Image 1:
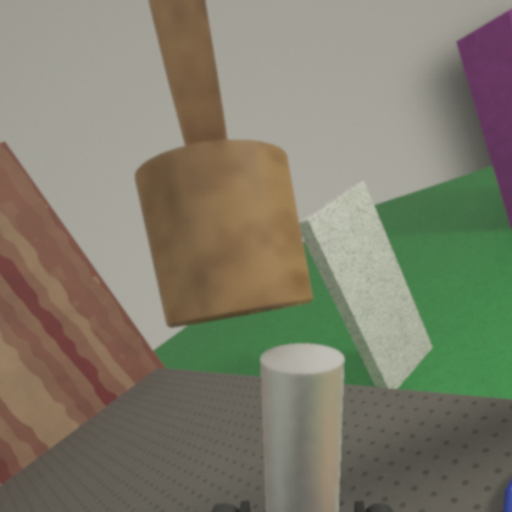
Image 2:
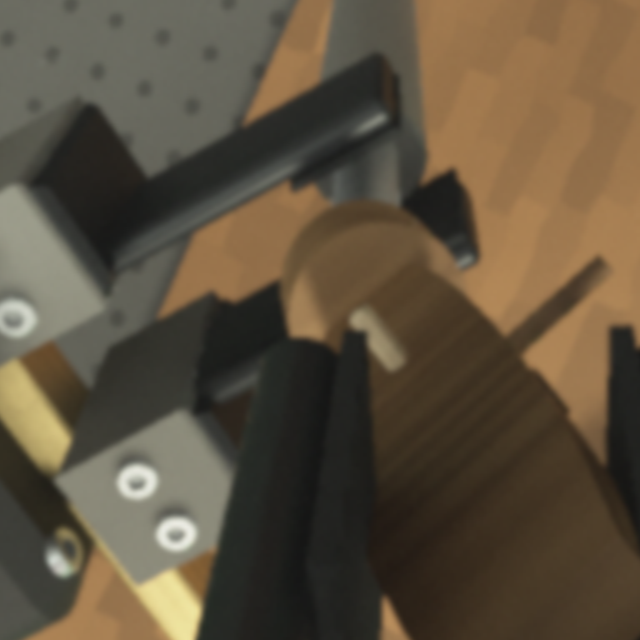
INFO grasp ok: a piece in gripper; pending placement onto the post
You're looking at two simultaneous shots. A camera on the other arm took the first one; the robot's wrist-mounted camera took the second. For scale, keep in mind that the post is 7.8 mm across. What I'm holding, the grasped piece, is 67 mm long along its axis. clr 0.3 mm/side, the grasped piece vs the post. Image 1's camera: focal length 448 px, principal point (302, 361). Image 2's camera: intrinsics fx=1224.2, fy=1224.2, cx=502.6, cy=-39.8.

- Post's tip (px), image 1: (302, 357)
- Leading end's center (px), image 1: (241, 315)
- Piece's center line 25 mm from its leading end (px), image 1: (188, 46)
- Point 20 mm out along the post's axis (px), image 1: (302, 114)
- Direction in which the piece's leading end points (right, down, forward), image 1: [0.18, 0.98, 0.11]
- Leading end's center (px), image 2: (361, 278)
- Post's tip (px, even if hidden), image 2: (360, 330)
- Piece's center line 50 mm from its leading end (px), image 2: (470, 478)
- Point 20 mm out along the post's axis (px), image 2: (354, 466)
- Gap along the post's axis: 3.1 mm
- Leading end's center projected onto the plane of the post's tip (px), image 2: (362, 262)
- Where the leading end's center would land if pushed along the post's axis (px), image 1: (243, 344)
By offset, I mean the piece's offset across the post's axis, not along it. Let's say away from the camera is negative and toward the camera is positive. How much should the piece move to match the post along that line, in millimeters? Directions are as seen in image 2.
-7.0 mm
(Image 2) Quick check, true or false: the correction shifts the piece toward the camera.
False
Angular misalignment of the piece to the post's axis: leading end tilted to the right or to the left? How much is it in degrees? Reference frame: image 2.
Left, 7°
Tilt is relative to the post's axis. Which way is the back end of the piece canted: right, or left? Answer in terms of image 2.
It's canted right.
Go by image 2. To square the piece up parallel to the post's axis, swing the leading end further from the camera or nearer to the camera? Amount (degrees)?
Nearer, 17°
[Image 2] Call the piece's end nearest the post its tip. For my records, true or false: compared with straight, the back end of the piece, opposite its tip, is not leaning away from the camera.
True
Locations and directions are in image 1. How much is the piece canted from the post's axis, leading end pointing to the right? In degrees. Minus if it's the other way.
9
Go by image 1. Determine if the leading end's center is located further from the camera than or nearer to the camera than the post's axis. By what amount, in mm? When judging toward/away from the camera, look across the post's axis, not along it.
Further, 4.1 mm
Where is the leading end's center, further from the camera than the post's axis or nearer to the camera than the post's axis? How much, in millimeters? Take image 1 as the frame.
Further, 4.1 mm
